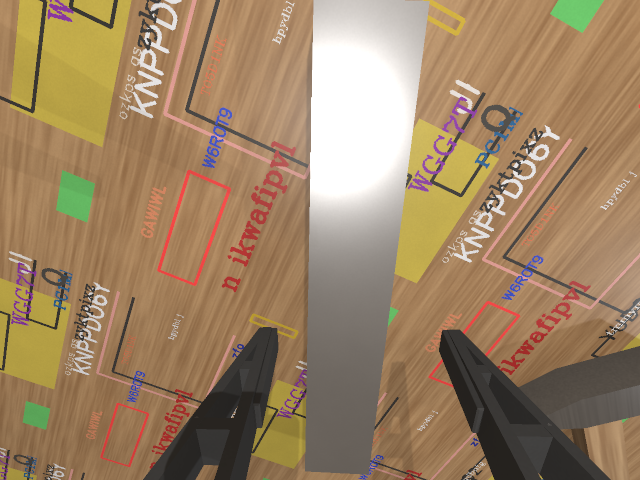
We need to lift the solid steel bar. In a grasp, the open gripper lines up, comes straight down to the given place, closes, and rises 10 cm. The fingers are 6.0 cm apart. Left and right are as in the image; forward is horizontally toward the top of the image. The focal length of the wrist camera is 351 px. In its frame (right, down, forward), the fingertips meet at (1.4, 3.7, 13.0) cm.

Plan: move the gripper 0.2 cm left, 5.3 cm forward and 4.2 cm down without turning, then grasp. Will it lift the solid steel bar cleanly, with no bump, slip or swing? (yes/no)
no

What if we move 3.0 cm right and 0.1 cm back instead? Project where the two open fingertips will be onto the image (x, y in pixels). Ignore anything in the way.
(357, 342) and (520, 344)

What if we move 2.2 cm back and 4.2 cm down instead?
(291, 319) and (410, 320)

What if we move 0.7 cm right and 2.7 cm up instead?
(287, 397) and (488, 401)

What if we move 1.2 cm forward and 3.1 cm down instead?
(286, 269) and (423, 270)

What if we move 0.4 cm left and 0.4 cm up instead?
(265, 345) and (431, 347)

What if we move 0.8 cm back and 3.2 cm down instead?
(288, 307) and (418, 308)

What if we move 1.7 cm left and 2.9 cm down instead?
(249, 295) and (383, 296)
